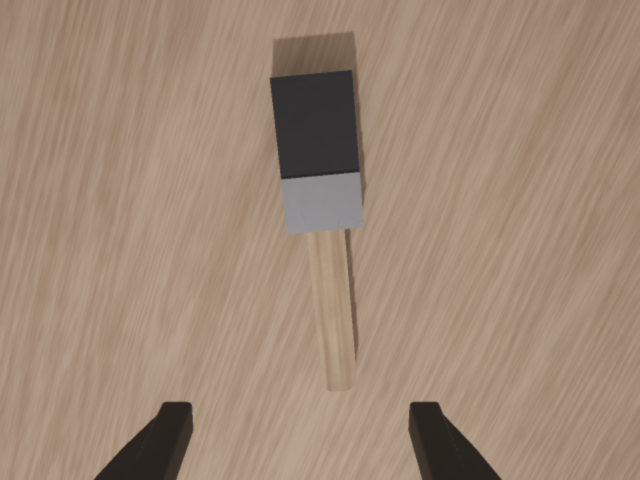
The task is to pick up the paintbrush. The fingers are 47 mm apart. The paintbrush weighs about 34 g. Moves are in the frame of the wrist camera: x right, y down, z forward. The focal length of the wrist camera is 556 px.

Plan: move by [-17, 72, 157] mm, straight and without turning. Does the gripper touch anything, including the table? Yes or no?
No

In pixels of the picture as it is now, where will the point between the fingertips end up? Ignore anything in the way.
[277, 460]

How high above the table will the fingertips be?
27 mm

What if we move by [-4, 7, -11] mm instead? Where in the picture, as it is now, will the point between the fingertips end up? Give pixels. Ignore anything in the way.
[279, 469]

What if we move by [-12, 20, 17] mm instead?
[254, 473]

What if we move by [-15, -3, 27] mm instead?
[248, 372]

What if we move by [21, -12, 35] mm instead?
[379, 334]

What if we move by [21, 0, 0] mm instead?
[397, 416]

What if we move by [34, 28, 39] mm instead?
[422, 469]

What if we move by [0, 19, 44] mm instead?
[306, 432]
